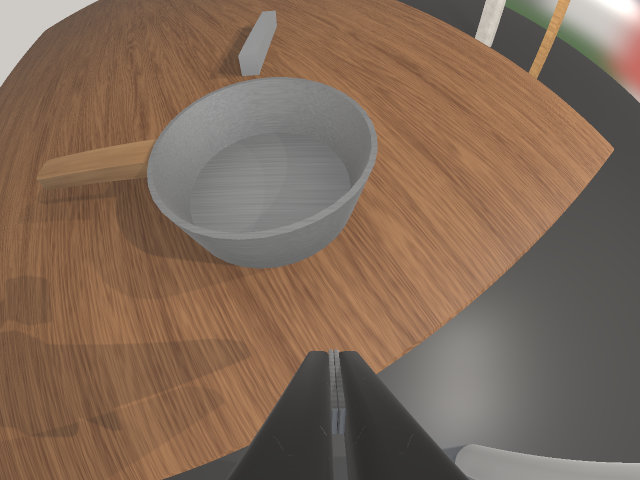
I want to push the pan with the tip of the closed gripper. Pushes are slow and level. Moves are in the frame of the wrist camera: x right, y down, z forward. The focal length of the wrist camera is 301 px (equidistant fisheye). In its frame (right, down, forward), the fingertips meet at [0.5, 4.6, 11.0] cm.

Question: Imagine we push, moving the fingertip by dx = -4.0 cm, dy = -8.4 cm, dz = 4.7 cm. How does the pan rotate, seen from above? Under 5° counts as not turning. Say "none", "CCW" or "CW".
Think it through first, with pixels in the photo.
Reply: The push goes from [332, 359] to [255, 171].
In the photo, it goes mostly up.
The center of mass is at [250, 172]. Projected to the push's height, it's at [243, 142].
The push's line passes through the center of mass.
Pushing up, through the center of mass, slides it with almost no turn.
Answer: none
